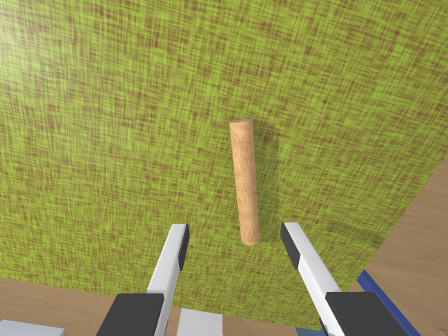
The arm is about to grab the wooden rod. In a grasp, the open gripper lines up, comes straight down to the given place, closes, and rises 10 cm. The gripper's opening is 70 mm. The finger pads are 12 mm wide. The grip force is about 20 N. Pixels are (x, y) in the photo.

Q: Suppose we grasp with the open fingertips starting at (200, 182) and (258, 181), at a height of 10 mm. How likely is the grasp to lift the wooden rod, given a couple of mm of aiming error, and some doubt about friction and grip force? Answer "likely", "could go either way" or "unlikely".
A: likely
